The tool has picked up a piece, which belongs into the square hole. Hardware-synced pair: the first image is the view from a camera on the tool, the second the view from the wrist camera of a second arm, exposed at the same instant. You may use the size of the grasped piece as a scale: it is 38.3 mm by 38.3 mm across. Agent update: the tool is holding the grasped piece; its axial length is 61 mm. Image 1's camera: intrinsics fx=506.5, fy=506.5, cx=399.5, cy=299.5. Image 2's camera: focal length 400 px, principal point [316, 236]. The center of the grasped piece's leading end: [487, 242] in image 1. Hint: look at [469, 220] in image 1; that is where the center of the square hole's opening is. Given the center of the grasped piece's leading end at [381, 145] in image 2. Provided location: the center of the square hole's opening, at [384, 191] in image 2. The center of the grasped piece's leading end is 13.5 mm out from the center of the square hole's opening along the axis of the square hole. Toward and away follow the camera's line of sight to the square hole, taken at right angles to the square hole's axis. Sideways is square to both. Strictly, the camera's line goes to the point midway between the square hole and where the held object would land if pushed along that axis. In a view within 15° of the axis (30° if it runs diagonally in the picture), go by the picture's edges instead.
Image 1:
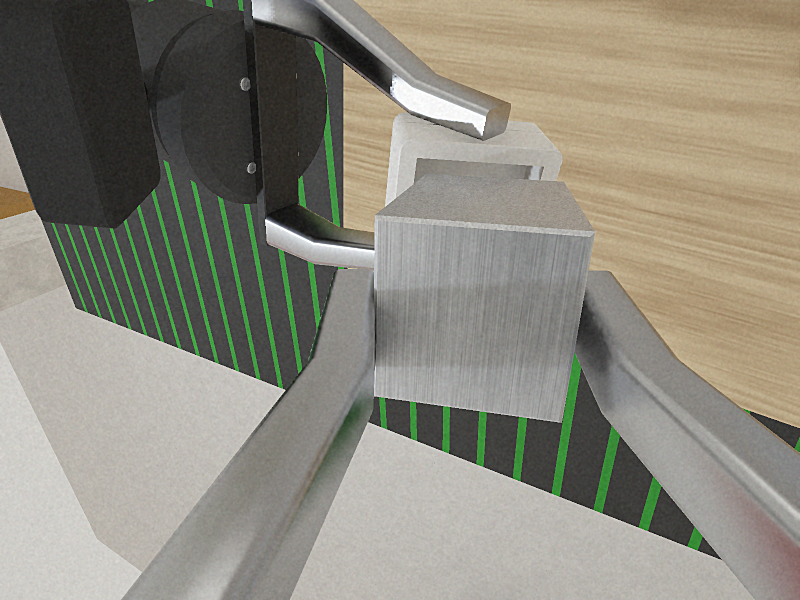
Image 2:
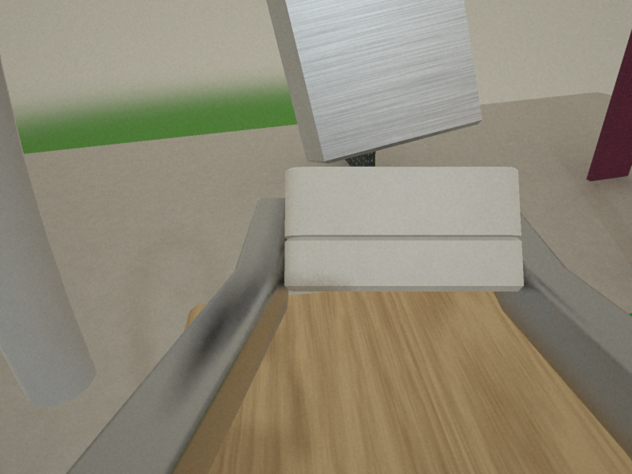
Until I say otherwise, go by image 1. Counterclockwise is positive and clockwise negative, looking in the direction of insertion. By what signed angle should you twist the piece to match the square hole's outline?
-5°
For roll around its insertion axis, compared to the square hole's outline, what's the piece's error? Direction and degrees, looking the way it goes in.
Counterclockwise 5°
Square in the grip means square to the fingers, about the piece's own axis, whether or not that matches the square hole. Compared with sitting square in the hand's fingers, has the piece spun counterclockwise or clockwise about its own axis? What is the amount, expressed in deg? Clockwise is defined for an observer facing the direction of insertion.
clockwise, 1 degree
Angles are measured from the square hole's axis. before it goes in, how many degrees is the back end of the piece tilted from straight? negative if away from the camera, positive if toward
+22°
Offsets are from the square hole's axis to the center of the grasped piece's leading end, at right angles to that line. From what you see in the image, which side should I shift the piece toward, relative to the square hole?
The left
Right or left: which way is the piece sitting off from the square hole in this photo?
right
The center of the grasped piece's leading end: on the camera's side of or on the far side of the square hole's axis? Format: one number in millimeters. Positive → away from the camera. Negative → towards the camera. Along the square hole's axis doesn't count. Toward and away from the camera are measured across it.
1
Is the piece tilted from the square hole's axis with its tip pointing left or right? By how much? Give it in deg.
right, 8 degrees
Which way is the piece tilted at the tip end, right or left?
Right
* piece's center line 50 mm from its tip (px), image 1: [475, 303]
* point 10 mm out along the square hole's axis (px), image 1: [475, 236]
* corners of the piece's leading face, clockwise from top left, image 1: [429, 176], [560, 184], [542, 306], [423, 294]
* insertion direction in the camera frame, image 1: [-0.09, -0.61, 0.79]
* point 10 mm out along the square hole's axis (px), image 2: [383, 155]
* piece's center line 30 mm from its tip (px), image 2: [357, 31]
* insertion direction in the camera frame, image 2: [0.00, 1.00, -0.10]
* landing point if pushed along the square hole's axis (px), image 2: [382, 193]
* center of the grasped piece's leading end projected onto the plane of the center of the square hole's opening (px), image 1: [477, 220]
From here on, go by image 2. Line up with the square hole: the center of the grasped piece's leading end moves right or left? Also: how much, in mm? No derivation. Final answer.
right, 1 mm
